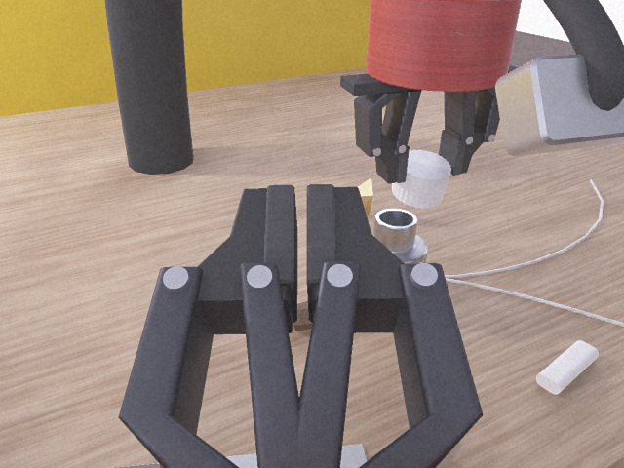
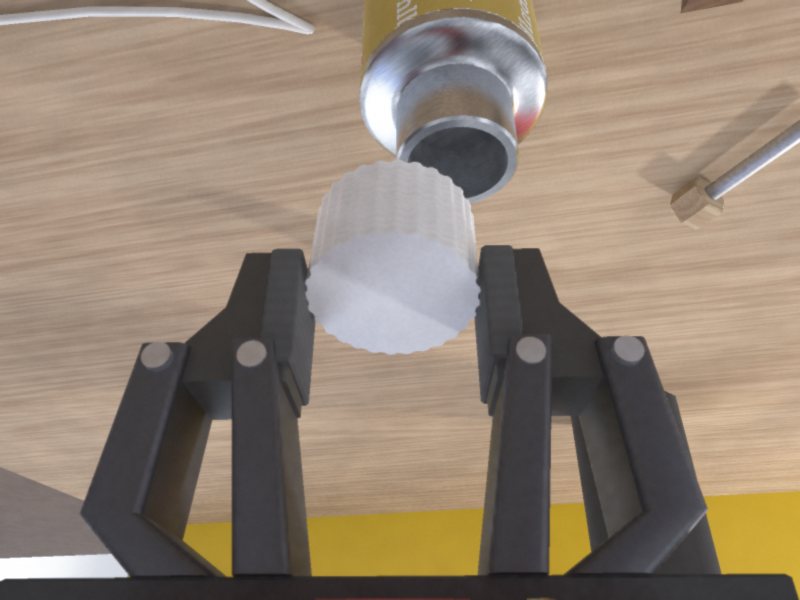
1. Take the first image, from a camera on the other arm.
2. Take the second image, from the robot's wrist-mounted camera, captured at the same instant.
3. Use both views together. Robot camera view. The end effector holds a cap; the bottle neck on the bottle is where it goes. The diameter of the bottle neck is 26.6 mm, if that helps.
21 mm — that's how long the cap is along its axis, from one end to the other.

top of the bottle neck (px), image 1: (396, 218)
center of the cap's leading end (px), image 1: (417, 192)
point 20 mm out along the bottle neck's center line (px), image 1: (399, 189)
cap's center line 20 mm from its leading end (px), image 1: (424, 165)
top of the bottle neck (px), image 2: (457, 165)
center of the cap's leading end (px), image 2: (395, 226)
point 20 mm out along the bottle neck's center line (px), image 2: (462, 238)
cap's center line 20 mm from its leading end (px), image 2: (392, 295)
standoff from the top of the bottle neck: 15.5 mm
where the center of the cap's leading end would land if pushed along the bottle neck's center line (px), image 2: (395, 171)
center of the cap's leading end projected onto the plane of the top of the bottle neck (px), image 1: (414, 214)
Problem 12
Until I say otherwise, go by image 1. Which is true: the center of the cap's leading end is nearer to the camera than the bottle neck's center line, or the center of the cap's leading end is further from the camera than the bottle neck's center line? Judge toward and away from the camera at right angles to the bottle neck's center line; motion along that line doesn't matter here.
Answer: further
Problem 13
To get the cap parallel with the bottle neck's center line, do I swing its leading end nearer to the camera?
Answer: yes
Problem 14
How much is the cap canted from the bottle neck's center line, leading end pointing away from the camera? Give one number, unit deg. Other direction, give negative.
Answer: +9
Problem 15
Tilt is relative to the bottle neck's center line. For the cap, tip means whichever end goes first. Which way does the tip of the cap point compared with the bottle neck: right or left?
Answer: Left
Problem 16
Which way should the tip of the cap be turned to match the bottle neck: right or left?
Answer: Right
